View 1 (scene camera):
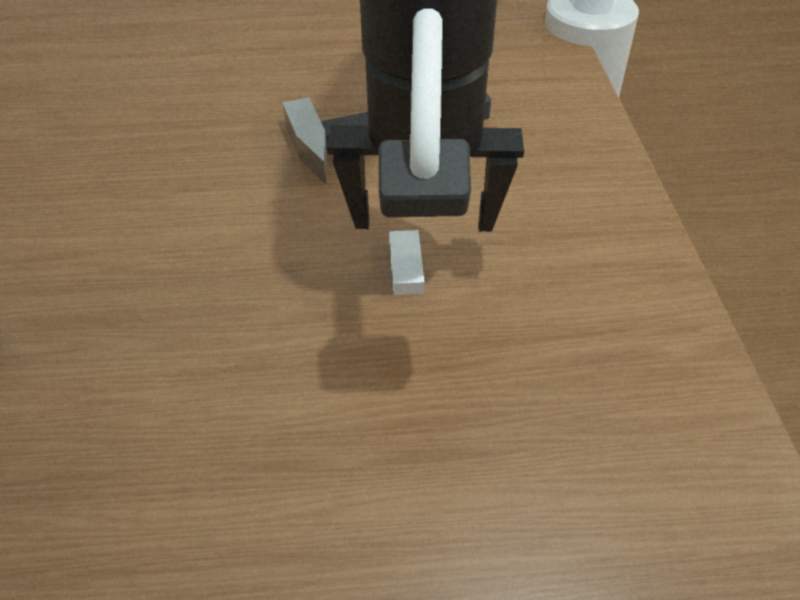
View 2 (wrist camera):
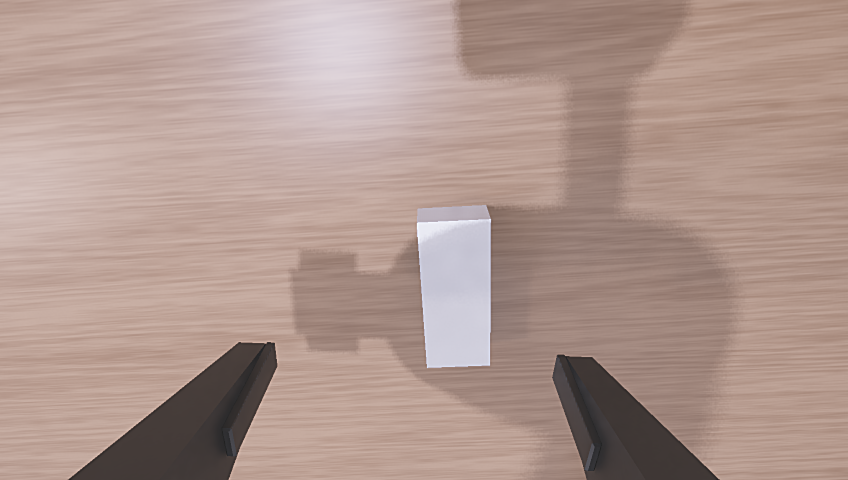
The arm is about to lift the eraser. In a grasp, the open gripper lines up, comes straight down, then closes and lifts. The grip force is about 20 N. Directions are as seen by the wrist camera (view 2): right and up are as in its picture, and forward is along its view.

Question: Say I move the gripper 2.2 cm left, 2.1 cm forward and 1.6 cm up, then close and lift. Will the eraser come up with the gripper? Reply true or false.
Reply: false
